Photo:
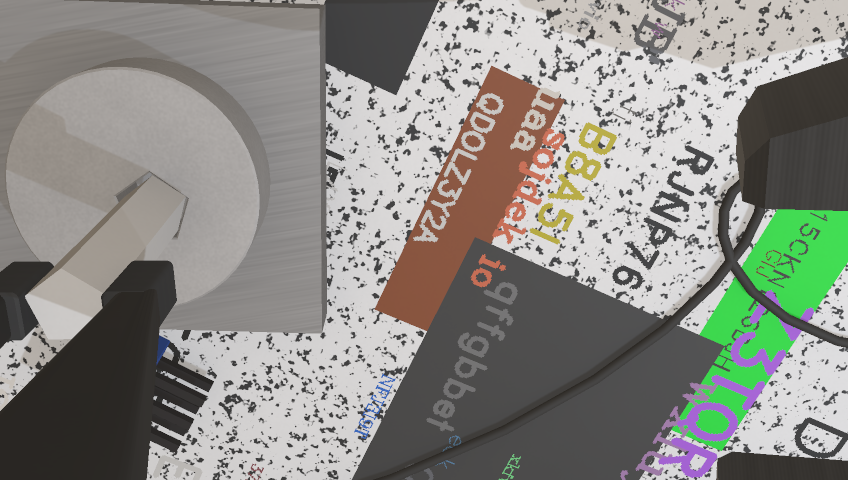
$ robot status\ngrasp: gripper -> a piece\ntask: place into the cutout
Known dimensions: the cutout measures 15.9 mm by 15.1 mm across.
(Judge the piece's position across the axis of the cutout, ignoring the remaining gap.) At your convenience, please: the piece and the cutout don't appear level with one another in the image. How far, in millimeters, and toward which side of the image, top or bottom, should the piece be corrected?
Toward the bottom, 1.2 mm

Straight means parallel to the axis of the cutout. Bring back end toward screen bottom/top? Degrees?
Toward screen top, 1.5°

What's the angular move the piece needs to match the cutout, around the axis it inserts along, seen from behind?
2.2 degrees clockwise

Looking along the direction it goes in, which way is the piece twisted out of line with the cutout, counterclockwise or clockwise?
It's twisted 2.2° counterclockwise out of line.

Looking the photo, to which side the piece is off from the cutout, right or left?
Right
